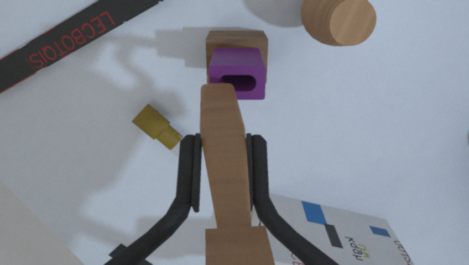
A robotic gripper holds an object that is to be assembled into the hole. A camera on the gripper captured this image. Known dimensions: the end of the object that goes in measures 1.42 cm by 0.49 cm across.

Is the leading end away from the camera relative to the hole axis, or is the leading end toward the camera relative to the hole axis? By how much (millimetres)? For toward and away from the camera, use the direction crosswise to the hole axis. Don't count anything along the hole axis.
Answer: away, 1.3 mm
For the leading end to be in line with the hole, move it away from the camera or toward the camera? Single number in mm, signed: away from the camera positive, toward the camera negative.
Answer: -1.3
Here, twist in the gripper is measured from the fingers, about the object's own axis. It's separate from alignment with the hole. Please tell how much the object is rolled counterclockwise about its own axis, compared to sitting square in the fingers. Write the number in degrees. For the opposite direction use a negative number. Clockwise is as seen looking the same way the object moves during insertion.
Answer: 0
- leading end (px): (217, 86)
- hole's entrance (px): (237, 83)
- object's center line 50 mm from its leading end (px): (223, 134)
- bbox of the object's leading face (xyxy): [207, 83, 226, 89]
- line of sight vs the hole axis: 16°
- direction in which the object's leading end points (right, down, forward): [-0.08, -0.41, 0.91]
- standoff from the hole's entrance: 3.0 mm
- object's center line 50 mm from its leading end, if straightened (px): (209, 134)
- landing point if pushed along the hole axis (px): (217, 84)
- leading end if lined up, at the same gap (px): (237, 85)
